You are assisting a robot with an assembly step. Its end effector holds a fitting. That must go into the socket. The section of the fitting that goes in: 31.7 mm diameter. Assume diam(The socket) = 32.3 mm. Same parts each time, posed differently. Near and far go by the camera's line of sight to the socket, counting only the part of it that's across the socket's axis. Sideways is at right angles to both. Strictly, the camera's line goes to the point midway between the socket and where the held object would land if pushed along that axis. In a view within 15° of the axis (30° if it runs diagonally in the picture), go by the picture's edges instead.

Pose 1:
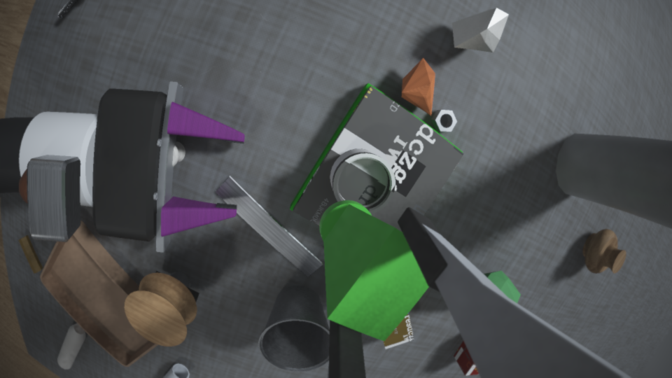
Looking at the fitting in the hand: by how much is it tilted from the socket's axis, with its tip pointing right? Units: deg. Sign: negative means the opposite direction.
-6

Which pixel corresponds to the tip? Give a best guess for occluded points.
x=344, y=223

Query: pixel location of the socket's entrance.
x=364, y=185

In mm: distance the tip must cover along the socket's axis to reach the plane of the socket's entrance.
3.9 mm

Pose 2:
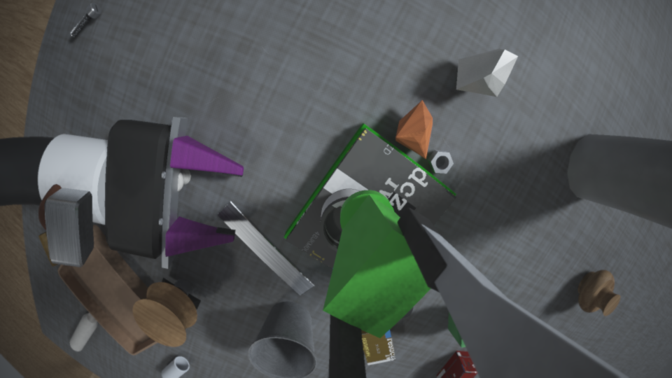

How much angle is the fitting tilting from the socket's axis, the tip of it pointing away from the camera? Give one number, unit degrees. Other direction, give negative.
0

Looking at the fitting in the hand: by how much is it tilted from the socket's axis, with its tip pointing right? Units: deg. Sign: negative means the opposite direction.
0

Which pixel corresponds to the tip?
x=365, y=212

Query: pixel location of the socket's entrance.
x=350, y=228

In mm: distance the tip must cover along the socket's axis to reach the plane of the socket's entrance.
6.2 mm

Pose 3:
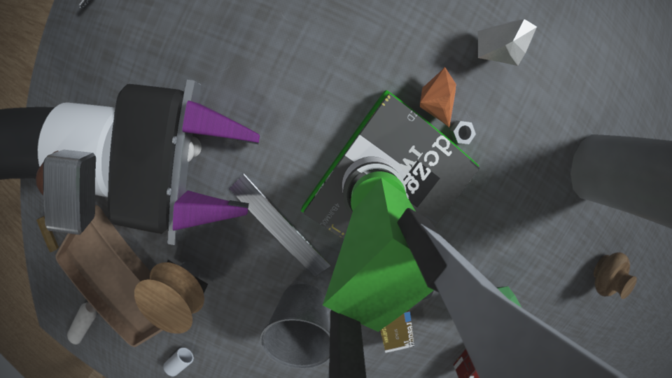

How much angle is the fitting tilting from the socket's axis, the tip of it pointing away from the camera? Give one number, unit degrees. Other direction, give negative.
-7

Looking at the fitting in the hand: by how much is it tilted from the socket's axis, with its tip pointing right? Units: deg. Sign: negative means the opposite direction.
9

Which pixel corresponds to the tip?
x=378, y=192

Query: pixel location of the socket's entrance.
x=375, y=195

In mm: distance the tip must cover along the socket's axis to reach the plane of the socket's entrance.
3.2 mm

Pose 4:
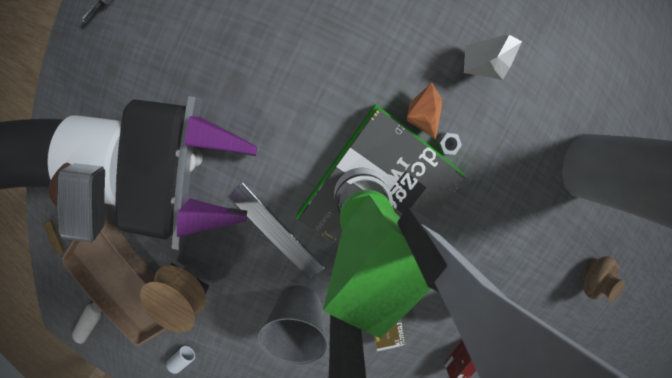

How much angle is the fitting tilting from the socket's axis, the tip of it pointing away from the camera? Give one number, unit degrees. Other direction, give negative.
0

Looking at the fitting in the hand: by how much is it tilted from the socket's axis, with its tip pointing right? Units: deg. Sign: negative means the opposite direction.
0

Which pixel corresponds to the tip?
x=365, y=212

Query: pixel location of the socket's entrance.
x=363, y=204

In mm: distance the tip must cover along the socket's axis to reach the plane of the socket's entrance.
13.8 mm

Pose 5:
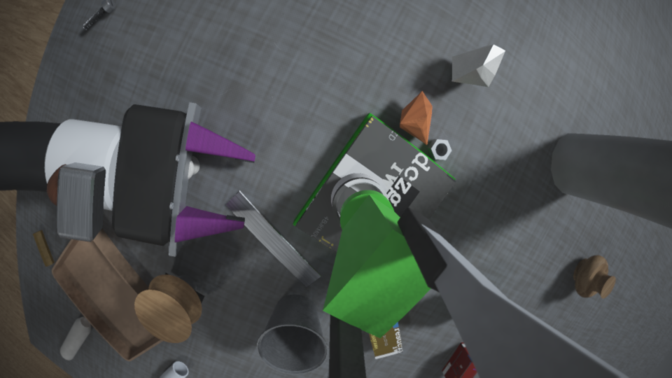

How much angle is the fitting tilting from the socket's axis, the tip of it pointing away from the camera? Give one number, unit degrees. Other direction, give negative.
-2

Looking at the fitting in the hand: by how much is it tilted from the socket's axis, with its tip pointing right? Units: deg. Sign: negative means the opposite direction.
5

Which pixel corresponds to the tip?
x=365, y=212

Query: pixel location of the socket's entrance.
x=361, y=207

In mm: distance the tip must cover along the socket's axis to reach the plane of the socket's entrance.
19.3 mm

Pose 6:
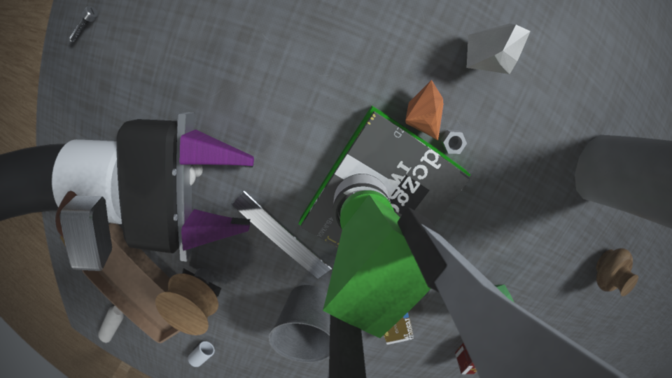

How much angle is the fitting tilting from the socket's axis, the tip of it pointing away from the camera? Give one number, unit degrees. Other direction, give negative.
5

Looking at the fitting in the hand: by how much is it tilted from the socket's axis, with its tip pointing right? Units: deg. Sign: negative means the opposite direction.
-4

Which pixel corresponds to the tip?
x=365, y=212

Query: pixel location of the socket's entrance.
x=362, y=214

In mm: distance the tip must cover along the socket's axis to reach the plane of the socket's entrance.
7.4 mm

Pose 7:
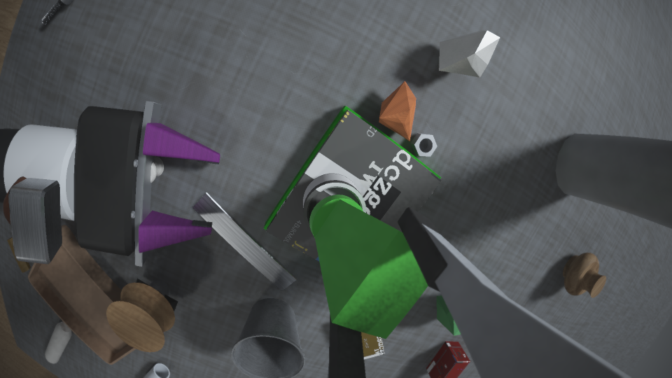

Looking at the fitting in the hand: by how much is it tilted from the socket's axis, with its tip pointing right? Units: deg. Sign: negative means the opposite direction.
-10

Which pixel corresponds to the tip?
x=333, y=217

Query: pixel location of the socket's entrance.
x=335, y=213

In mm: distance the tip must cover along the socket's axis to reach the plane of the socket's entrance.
2.5 mm

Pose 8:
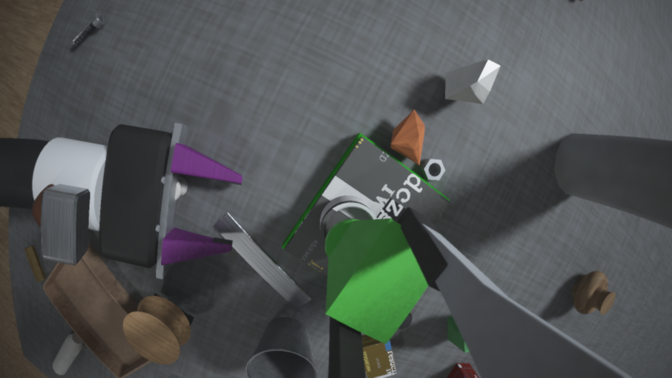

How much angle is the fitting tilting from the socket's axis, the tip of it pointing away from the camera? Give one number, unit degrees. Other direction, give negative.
7

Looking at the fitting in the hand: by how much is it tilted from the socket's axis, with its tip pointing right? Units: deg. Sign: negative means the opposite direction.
-7

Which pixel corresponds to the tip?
x=349, y=242

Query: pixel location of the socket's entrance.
x=350, y=231

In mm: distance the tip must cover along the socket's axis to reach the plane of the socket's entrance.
10.2 mm
